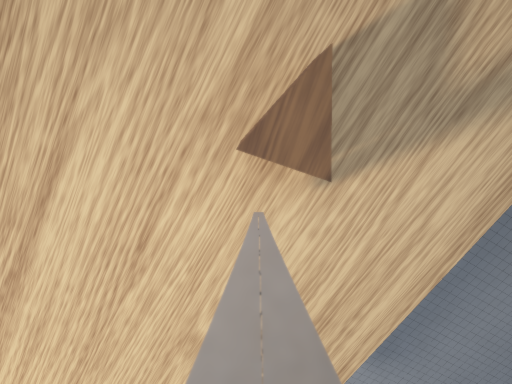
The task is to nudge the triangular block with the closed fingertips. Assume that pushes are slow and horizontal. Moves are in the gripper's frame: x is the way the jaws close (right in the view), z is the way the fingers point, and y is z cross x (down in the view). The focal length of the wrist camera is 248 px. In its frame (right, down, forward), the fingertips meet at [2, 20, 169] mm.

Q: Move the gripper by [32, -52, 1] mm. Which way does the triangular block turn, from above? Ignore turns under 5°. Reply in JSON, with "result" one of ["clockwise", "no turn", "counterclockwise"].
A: {"result": "counterclockwise"}
